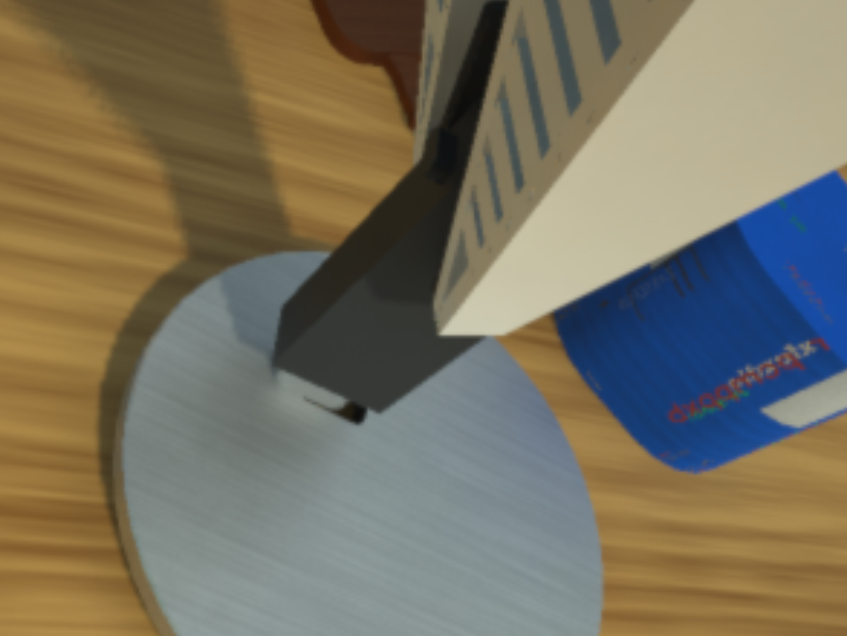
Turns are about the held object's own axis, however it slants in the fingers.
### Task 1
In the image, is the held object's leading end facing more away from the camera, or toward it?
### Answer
Away
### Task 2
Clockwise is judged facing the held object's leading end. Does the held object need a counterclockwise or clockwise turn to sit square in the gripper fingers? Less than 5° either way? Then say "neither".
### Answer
Clockwise
